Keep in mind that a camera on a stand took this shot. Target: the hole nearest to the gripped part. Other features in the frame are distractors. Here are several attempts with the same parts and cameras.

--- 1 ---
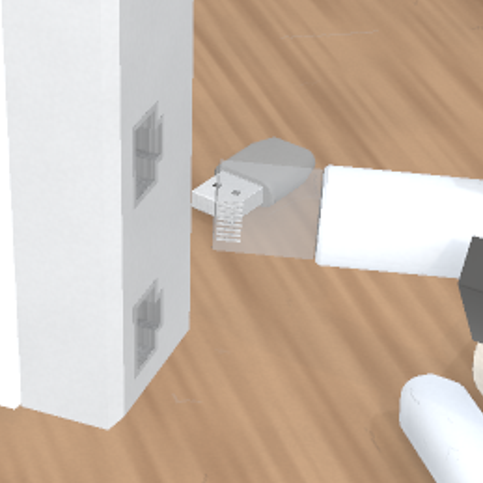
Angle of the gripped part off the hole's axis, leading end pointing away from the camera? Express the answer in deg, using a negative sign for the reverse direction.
-17
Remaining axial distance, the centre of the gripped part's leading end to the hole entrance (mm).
13 mm

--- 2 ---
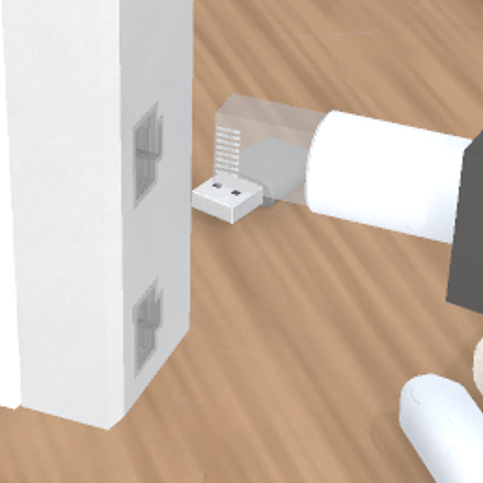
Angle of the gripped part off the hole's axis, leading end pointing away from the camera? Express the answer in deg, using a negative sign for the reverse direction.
0
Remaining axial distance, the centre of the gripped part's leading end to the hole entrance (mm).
12 mm

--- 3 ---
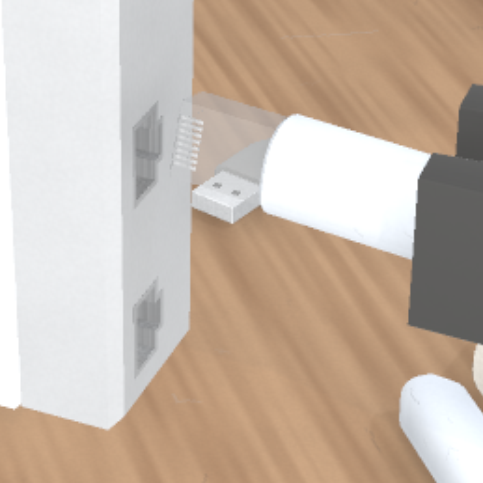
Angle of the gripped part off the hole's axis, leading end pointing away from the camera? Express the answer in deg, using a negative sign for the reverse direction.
2
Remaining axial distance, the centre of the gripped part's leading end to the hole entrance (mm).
6 mm

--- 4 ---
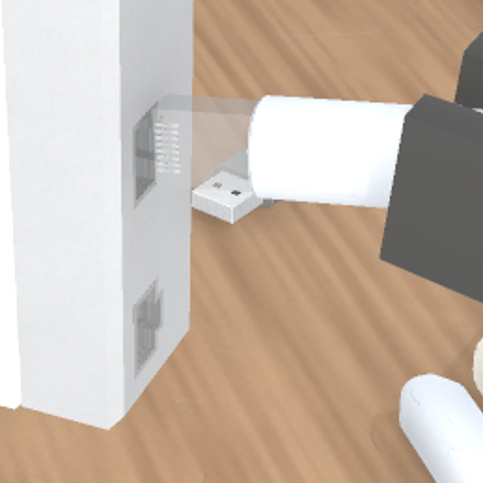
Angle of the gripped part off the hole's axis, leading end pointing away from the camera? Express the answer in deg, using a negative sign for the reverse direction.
-2
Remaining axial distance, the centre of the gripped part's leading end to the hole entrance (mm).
2 mm

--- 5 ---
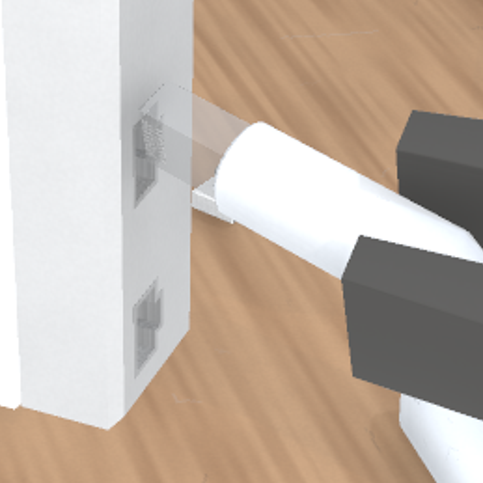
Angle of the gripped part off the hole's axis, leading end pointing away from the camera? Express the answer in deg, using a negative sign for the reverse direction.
6
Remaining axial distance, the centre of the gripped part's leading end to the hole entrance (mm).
2 mm

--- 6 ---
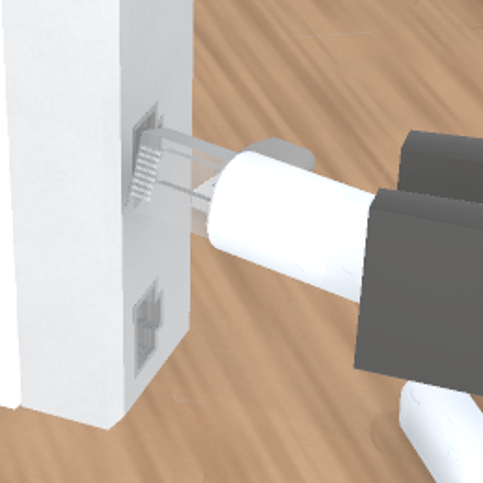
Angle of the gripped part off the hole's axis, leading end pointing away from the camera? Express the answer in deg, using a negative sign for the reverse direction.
9
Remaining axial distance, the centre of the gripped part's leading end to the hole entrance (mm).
1 mm
